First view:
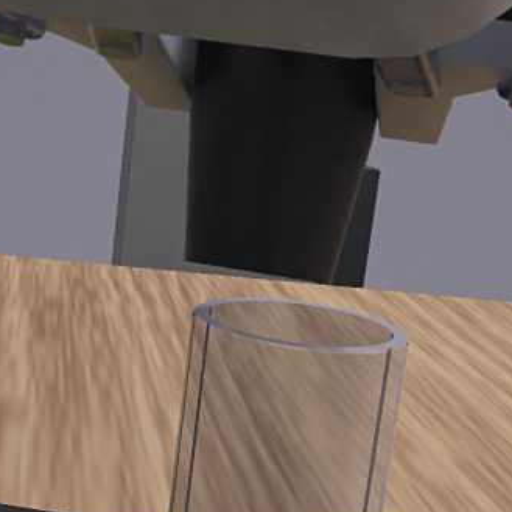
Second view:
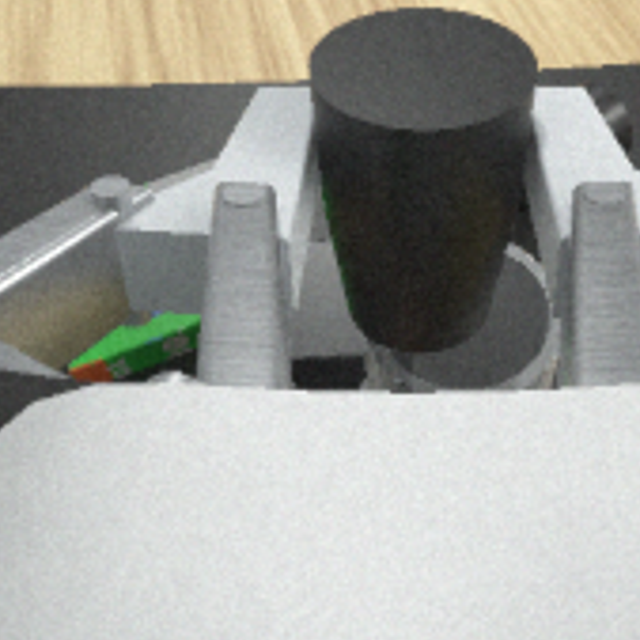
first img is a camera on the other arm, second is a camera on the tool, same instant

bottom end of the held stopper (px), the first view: (257, 273)
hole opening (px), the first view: (300, 322)
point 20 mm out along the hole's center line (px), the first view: (318, 192)
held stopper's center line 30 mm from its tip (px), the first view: (289, 76)
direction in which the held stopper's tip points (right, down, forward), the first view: [-0.16, 0.99, 0.04]
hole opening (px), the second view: (464, 313)
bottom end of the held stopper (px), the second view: (419, 299)
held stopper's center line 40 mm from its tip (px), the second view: (422, 90)
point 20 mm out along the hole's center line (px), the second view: (470, 243)
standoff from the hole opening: 6.8 mm
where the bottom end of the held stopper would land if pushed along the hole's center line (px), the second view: (419, 321)
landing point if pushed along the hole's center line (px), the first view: (251, 316)
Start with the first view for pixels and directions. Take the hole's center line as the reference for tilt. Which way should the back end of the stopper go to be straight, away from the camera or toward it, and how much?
Toward the camera, 10 degrees.
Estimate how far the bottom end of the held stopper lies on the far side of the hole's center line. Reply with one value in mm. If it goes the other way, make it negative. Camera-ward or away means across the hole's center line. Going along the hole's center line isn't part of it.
-0.5
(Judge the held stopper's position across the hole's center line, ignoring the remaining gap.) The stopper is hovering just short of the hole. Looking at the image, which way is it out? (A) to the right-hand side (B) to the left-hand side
B
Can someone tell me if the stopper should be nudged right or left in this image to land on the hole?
It should be nudged right.
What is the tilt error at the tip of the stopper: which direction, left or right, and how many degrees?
Left, 2°
